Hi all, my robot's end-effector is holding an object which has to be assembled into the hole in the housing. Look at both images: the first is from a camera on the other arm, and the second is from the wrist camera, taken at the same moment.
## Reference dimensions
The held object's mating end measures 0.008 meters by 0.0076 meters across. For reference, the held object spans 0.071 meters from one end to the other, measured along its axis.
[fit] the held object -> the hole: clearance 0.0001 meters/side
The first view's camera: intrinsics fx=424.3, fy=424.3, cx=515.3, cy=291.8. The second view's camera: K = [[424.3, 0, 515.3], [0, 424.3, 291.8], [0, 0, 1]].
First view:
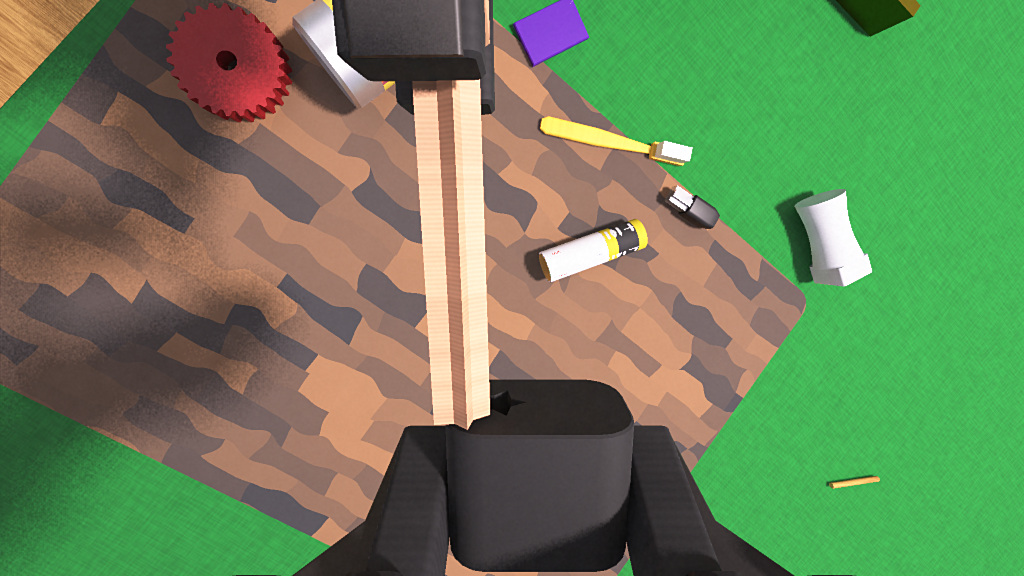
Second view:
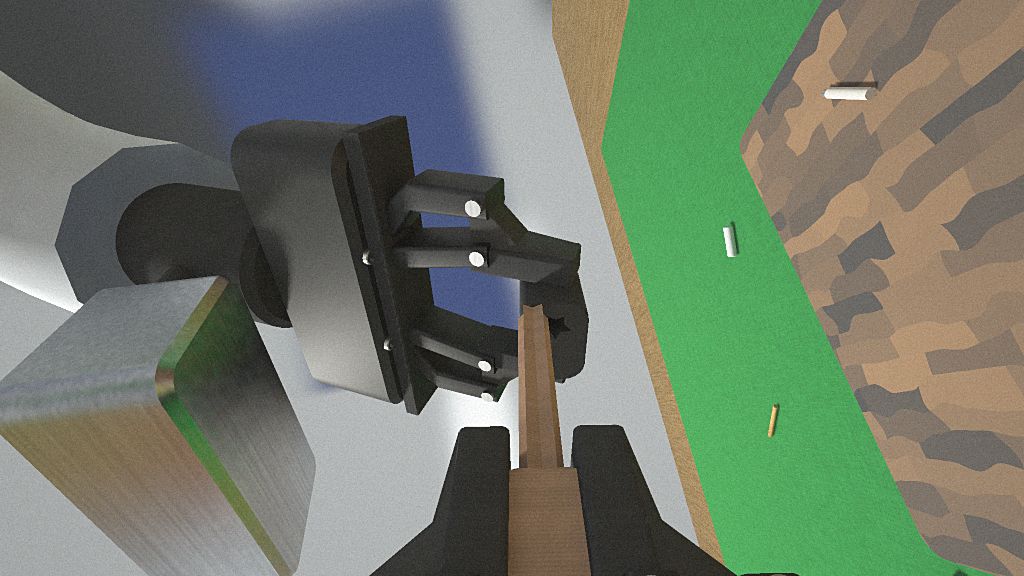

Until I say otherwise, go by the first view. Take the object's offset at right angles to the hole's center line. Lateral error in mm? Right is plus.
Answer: -5.6 mm

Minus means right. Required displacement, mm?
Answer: -5.6 mm

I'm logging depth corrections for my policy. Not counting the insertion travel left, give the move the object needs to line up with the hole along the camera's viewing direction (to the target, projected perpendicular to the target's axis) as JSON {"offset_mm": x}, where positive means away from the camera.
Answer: {"offset_mm": 5.9}

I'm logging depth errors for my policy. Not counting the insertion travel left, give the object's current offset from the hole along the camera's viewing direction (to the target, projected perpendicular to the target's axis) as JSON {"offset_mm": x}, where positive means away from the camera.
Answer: {"offset_mm": -5.9}

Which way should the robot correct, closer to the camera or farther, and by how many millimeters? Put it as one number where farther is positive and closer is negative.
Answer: +5.9 mm
